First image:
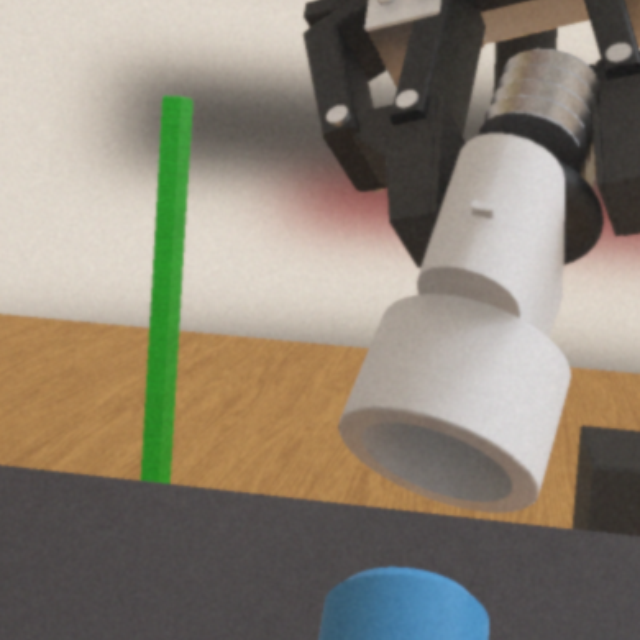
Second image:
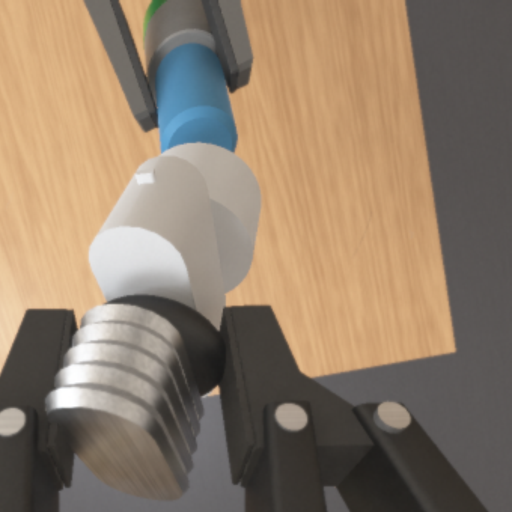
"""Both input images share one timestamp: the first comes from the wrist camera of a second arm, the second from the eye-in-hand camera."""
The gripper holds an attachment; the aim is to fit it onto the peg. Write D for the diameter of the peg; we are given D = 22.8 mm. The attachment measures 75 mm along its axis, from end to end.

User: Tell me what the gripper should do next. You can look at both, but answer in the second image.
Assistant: Tilt the attachment's back end 15 deg right and 9 deg to the far side, pivoting on its leading end. Shift the attachment 2.3 mm right. Then push it straight on.
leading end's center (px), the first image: [435, 463]
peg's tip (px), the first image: [407, 601]
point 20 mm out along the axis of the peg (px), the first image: [419, 475]
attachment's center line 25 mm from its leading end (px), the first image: [481, 329]
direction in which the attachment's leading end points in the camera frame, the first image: [-0.34, 0.76, -0.56]
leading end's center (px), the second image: [199, 202]
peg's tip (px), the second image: [199, 149]
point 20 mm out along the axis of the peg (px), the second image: [207, 195]
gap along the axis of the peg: 22.2 mm
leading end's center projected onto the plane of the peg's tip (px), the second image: [191, 150]
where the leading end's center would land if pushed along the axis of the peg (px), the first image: [423, 601]
